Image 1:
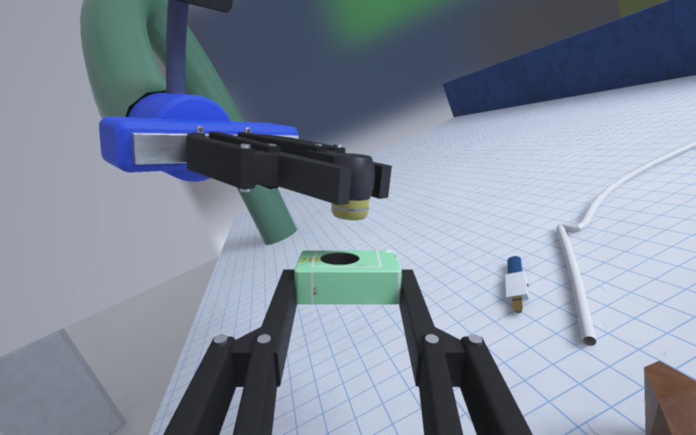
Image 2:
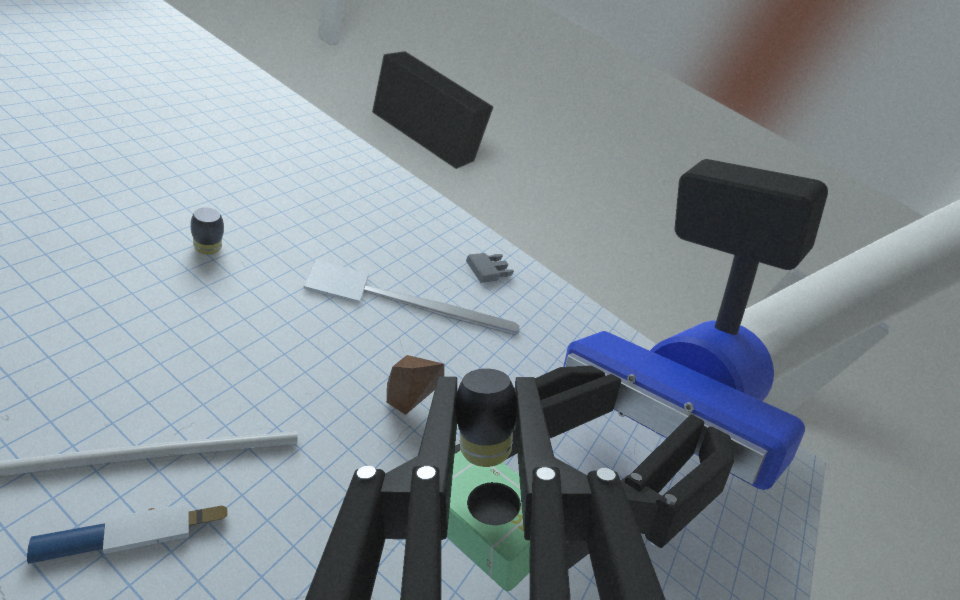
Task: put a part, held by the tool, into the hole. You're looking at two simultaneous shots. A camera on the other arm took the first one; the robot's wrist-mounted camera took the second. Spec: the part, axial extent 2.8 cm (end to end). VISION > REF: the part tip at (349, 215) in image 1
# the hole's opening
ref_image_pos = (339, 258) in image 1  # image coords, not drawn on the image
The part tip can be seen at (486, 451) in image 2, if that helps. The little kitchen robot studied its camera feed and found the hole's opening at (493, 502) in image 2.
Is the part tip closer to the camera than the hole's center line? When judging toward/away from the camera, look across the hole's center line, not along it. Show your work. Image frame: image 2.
Image 2: tip at (486, 451), hole at (493, 502)
Image 1: tip at (349, 215), hole at (339, 258)
Let g be the gap along the axis, d the offset away from image 2's camera, and s the offset to the right in image 2
s ≈ -3.5 mm
In image 2 it looks 16.3 mm out along the axis: 0.66 g + 0.75 d + 0.01 s = 16.3
In image 1 it looks 20.0 mm out along the axis: 0.95 g - 0.24 d - 0.21 s = 20.0
Solving: g = 21.1 mm, d = 3.2 mm
=> No
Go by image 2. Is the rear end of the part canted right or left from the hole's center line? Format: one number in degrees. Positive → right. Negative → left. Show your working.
Tip at (486, 451)
20 mm back along its center line: (486, 402)
If it were straight, that would be at (487, 405)
The difference has a component of 1.6 px left
At about 3.04 px/mm, that's 1.6 / 3.04 = 0.5 mm
Its rear end leans asin(0.5 / 20) = 1° that way, so its tip points right
=> -1
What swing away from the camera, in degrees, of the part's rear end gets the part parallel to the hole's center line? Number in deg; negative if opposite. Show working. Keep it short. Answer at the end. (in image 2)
If it were straight, the part would be seen about 46° from end-on
It's seen about 52° from end-on
Its rear end leans 52 - 46 = 6° farther from the camera, so its tip points closer to the camera
=> -6
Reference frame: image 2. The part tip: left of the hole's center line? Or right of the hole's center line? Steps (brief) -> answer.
Tip at (486, 451), hole at (493, 502)
Gap along the axis ≈ 21.1 mm
Pushed straight in, it lands at (484, 495)
Its miss has a component of 9.8 px left
Scale that way ≈ 2.78 px/mm
Offset = 9.8 / 2.78 = 3.5 mm
=> Left
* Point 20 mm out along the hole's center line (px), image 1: (339, 218)
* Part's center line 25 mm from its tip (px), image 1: (354, 162)
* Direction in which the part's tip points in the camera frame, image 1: [-0.08, 0.96, 0.27]
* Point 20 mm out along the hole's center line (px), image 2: (495, 461)
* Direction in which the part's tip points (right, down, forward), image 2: [0.00, 0.92, 0.38]
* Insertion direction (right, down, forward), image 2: [-0.02, 0.88, 0.47]
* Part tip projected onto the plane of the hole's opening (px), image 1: (349, 258)
